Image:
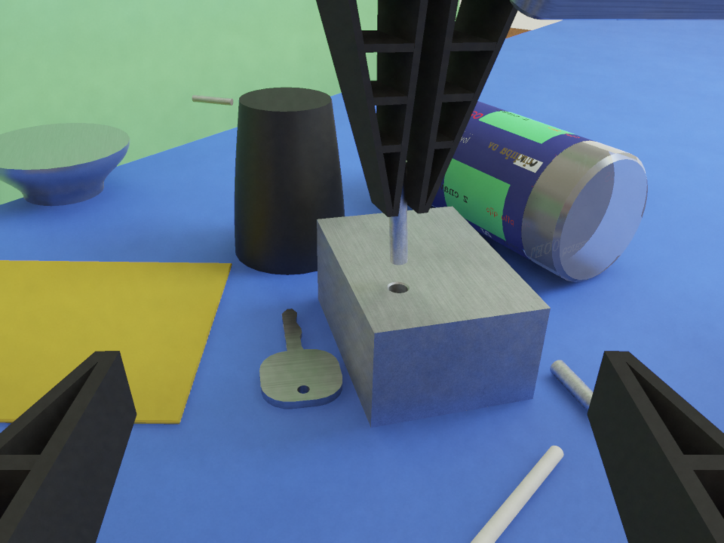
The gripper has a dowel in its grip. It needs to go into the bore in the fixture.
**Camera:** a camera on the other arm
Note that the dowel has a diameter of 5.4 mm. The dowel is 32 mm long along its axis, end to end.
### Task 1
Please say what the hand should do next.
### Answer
Tilt the dowel's upper end 4 degrees right, pivoting on its tip. Move the dowel 2.9 mm closer to the camera. Then guide it straight in.
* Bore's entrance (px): (398, 287)
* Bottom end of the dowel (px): (398, 260)
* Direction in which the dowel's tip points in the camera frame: [0.04, 0.87, 0.49]
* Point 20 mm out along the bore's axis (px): (401, 228)
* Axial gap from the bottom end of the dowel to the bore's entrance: 7.7 mm
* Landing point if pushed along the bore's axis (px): (397, 282)
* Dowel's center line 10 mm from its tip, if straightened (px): (400, 231)
